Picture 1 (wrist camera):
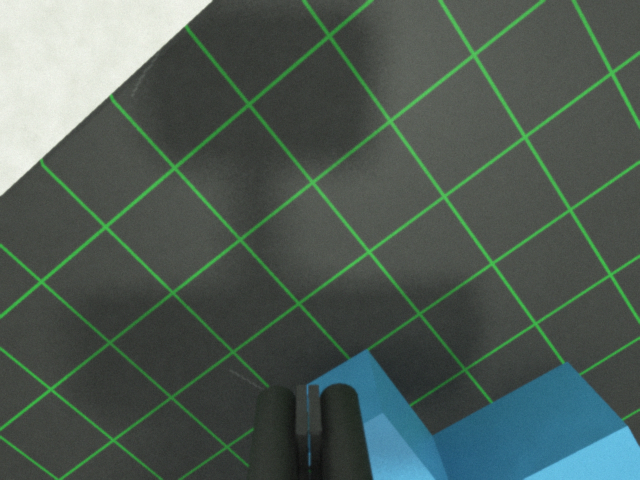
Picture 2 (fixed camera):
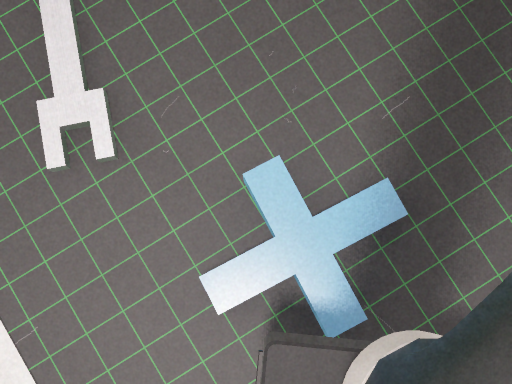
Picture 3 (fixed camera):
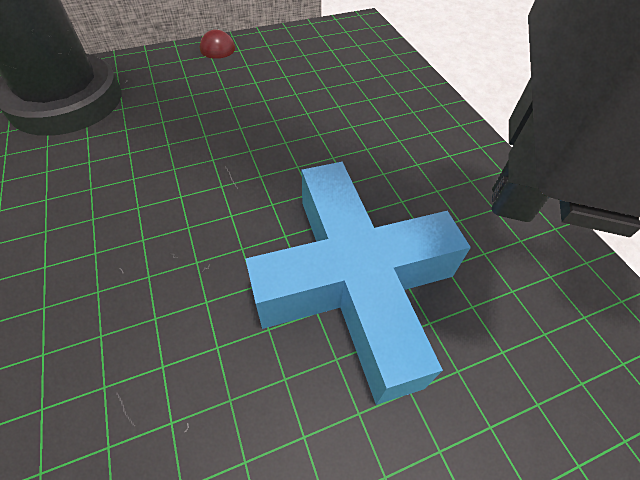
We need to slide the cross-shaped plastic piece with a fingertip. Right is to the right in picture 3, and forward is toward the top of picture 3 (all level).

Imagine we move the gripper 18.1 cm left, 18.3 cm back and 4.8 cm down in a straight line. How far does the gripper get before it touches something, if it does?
About 10.3 cm
